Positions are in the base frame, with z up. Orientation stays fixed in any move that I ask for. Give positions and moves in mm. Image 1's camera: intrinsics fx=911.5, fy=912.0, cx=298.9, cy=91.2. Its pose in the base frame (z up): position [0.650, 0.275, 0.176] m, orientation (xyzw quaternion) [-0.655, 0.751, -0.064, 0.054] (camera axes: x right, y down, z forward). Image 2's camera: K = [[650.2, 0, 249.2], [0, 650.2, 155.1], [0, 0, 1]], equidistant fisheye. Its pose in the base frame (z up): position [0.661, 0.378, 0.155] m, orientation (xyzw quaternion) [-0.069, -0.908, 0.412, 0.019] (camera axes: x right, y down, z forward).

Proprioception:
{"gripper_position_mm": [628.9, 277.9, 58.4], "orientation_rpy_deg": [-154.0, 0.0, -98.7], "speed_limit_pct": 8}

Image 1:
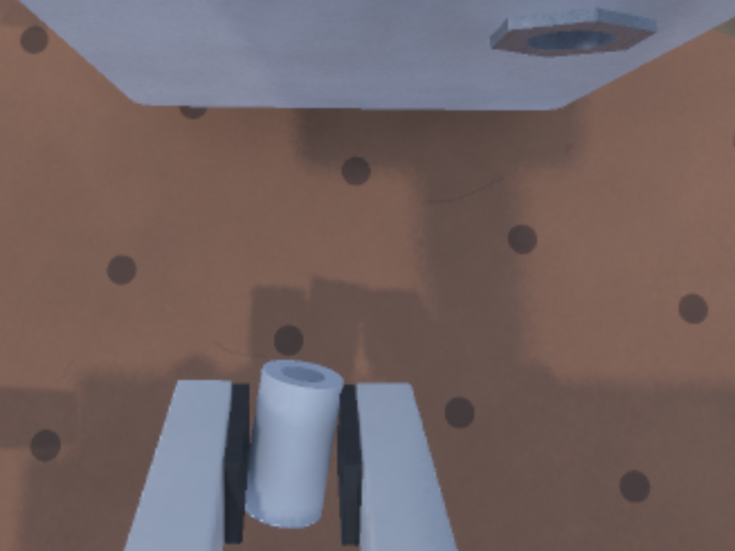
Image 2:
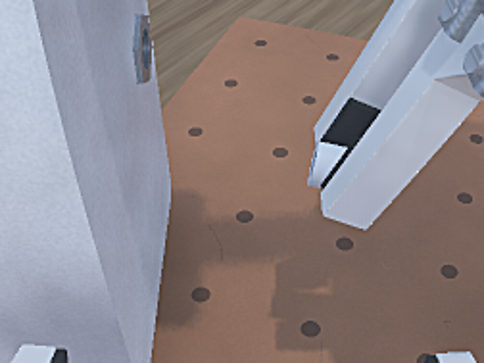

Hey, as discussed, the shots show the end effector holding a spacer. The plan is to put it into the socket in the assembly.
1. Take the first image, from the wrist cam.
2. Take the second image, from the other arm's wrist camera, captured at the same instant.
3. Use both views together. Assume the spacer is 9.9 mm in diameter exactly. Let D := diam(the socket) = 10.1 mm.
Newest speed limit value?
8%
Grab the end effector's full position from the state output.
[628.9, 277.9, 58.4]
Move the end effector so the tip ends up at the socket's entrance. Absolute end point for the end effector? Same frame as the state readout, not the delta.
[663.2, 241.8, 69.3]
